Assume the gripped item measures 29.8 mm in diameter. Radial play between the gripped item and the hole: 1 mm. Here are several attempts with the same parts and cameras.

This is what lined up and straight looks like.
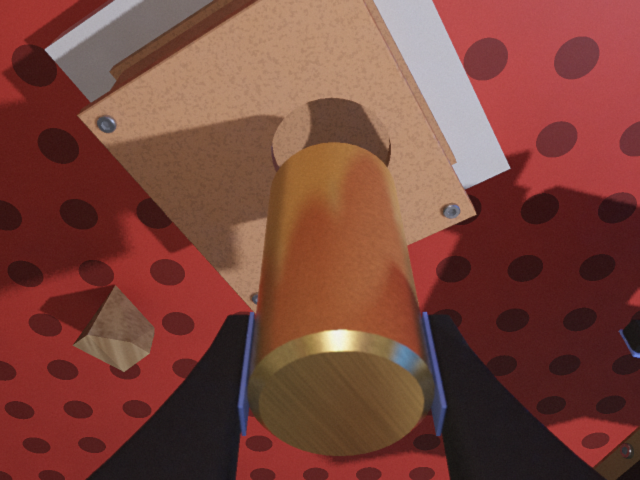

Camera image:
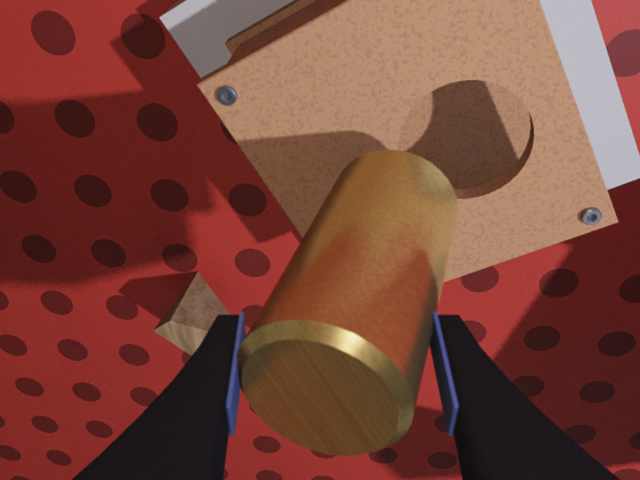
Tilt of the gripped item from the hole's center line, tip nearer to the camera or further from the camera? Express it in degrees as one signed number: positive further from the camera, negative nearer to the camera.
3
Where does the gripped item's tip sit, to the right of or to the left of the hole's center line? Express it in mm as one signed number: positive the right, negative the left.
-17.7
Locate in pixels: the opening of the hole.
(465, 143)

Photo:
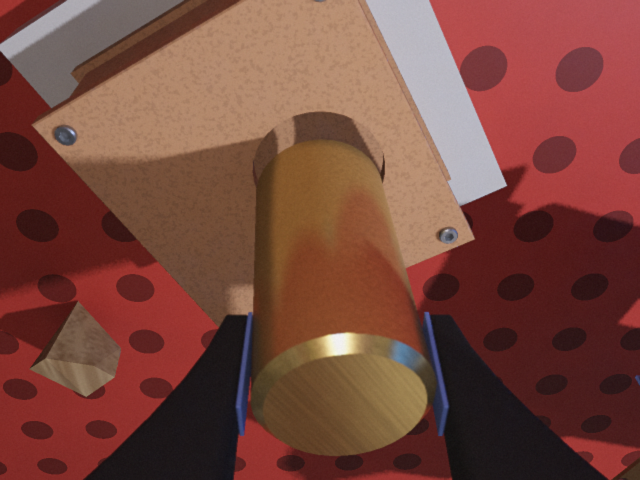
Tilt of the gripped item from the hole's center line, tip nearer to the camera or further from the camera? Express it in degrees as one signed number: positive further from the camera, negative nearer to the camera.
-1
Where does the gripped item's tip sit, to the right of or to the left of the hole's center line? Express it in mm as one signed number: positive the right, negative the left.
-0.3
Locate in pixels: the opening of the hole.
(319, 172)

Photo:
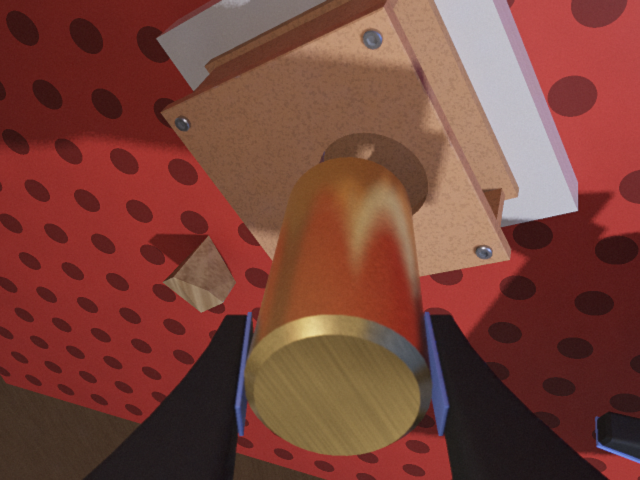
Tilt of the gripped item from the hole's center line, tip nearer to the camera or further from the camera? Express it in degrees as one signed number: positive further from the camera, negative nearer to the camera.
16
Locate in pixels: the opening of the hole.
(372, 181)

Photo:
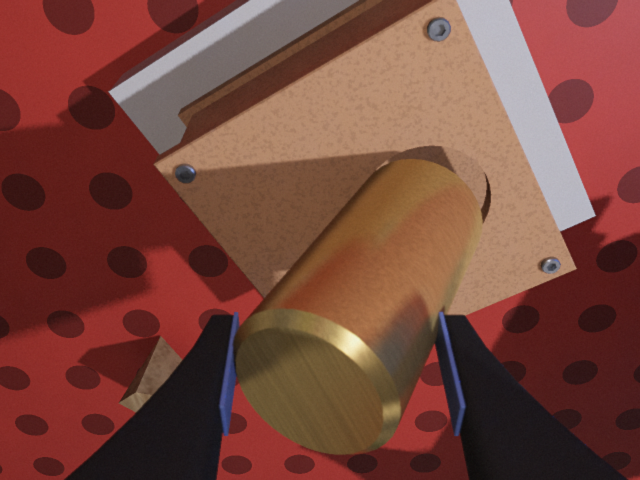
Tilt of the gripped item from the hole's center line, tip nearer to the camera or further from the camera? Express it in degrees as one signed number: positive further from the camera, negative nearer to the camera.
10
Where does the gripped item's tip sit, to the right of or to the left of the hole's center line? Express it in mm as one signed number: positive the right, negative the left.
-1.8
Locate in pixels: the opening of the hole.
(425, 204)

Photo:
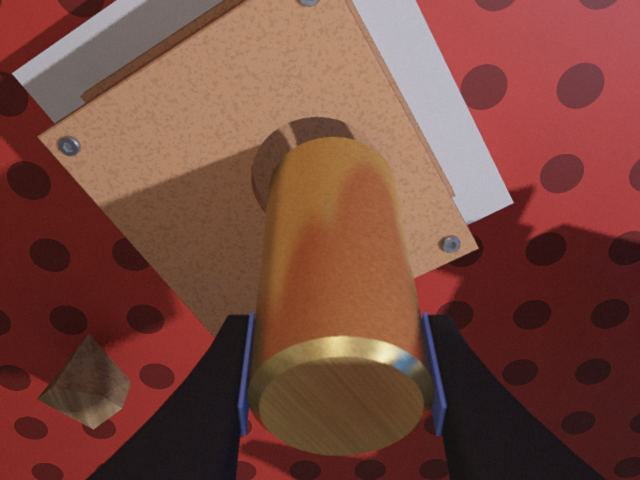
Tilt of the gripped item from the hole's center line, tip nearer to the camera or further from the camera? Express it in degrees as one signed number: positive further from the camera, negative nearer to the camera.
-8
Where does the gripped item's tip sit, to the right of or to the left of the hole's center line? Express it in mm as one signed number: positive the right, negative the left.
3.6
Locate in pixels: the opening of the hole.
(317, 179)

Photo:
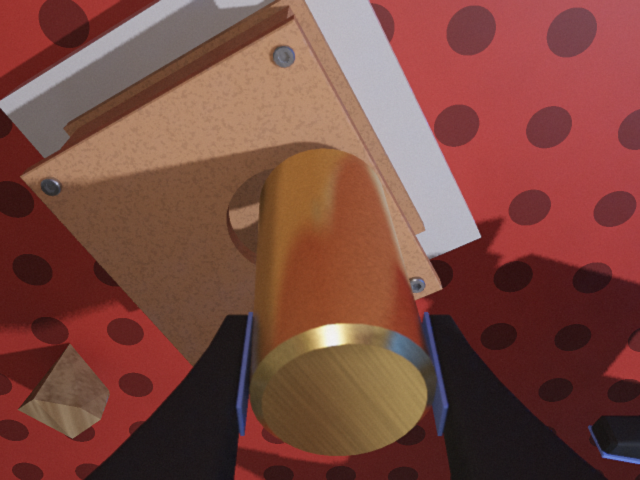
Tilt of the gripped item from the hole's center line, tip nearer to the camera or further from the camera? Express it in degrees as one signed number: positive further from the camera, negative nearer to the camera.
-1
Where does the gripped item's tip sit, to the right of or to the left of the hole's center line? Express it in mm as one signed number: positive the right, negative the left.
7.8
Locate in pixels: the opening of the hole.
(289, 223)

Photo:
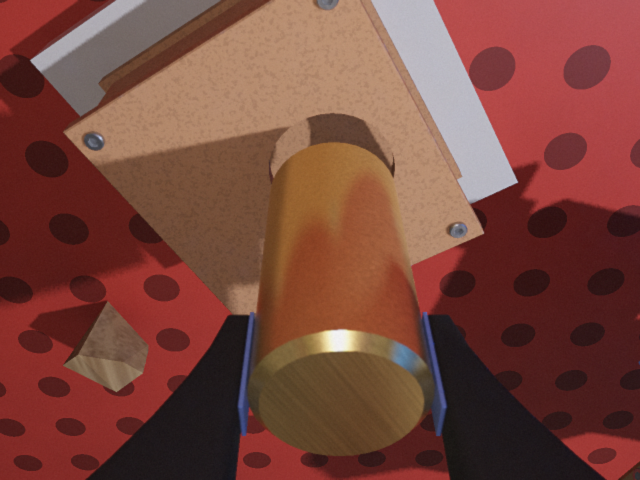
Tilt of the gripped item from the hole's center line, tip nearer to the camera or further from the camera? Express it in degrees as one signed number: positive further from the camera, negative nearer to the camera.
0
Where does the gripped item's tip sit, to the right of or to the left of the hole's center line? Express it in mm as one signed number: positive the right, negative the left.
0.0
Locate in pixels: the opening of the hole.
(331, 171)
